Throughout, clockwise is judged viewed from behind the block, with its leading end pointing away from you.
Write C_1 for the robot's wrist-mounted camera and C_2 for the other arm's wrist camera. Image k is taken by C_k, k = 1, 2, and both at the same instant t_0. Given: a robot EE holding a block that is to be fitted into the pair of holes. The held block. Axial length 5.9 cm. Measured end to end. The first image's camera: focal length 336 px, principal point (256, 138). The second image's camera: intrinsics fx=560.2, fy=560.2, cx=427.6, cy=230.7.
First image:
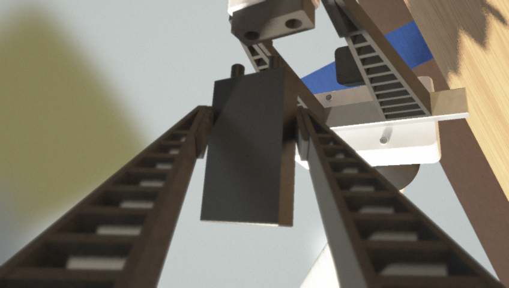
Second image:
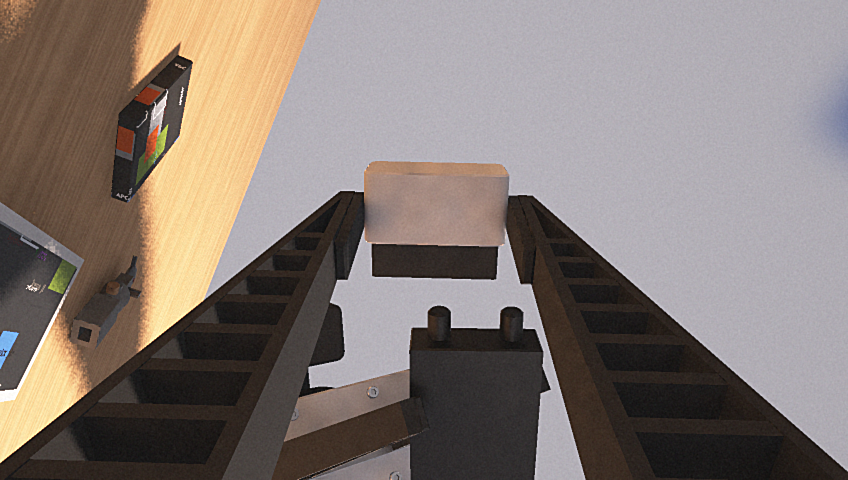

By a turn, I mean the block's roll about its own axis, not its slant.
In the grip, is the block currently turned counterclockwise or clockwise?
counterclockwise
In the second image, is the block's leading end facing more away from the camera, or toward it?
toward
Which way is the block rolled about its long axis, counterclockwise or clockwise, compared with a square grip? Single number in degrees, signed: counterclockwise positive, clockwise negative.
31
